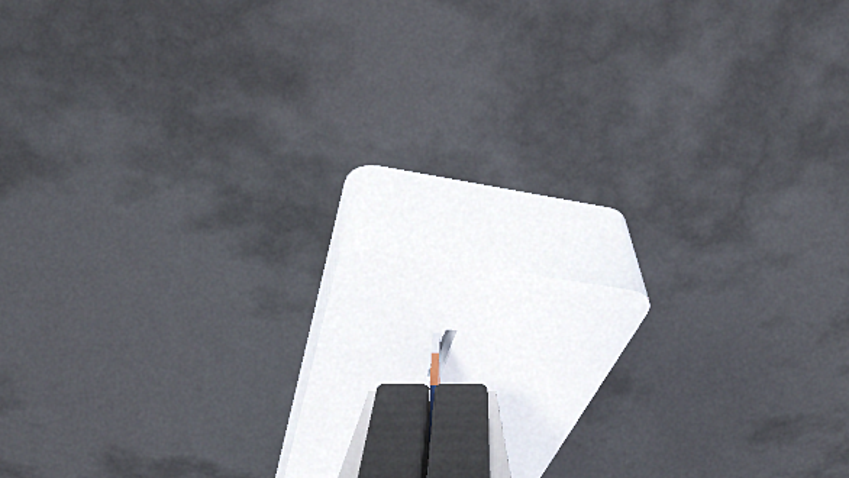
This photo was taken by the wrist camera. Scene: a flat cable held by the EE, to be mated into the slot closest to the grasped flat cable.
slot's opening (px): (441, 355)
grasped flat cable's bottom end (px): (437, 356)
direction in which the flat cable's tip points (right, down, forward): [0.00, -0.66, 0.75]
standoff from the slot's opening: 1.8 mm
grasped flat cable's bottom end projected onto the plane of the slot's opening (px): (437, 347)
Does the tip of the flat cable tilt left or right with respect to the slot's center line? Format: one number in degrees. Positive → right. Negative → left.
4
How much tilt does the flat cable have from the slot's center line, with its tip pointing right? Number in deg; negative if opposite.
4
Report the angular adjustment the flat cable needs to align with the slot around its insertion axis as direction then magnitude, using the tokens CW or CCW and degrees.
CW 16
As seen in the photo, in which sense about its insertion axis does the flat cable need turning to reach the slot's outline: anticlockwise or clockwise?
clockwise
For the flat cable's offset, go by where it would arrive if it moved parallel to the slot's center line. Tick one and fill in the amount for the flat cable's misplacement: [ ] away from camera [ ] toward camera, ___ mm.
Toward camera, 2.1 mm
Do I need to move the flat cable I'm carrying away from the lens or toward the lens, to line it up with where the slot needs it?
I need to move it away from the lens.
